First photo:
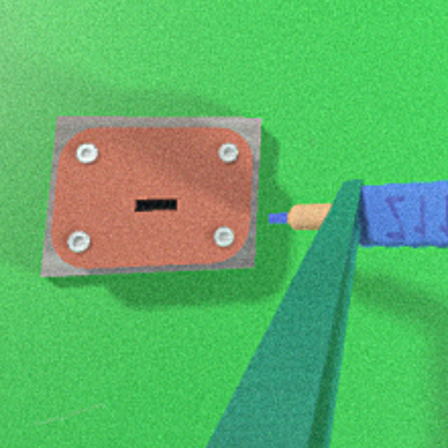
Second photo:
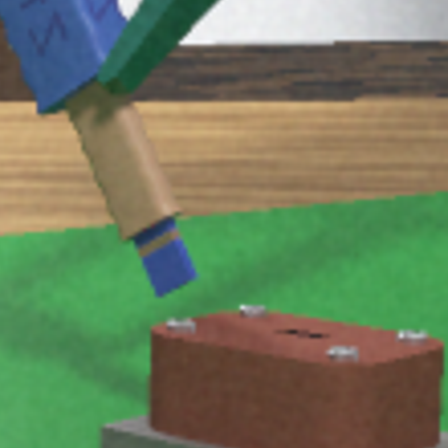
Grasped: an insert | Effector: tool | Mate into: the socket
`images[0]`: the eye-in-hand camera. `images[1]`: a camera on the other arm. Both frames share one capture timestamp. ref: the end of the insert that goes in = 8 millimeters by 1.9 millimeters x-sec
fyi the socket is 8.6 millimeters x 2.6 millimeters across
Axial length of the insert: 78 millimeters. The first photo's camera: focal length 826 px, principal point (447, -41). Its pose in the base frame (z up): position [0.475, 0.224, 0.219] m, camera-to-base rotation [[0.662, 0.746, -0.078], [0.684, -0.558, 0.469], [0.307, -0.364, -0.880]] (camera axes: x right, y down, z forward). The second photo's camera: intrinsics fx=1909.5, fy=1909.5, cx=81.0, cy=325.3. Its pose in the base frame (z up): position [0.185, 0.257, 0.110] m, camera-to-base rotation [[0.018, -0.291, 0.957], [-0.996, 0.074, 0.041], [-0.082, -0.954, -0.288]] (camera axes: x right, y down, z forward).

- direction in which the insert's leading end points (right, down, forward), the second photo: [0.38, 0.92, -0.12]
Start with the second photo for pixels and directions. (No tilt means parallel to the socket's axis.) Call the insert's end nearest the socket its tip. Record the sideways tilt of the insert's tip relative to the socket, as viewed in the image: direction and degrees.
Right, 25°
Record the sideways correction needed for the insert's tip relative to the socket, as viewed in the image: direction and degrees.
Left, 25°
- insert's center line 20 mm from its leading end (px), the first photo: (341, 215)
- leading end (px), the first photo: (283, 217)
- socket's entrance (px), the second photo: (302, 333)
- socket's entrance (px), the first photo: (156, 205)
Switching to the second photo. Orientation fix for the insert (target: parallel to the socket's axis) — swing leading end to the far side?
yes
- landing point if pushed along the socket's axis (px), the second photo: (177, 308)
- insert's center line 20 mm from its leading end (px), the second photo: (129, 174)
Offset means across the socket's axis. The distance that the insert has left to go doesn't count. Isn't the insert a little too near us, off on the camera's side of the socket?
No
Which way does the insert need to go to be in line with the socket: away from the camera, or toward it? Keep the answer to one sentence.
It needs to go toward the camera.
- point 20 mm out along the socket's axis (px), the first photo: (154, 210)
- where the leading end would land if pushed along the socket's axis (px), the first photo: (281, 216)
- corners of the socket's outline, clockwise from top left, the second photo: (274, 330), (284, 328), (331, 336), (321, 338)
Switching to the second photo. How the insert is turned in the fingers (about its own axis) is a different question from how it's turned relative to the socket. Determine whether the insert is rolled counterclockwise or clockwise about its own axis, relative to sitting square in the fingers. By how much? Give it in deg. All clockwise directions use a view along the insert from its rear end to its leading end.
counterclockwise, 3 degrees
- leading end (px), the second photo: (177, 287)
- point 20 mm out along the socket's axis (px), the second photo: (307, 201)
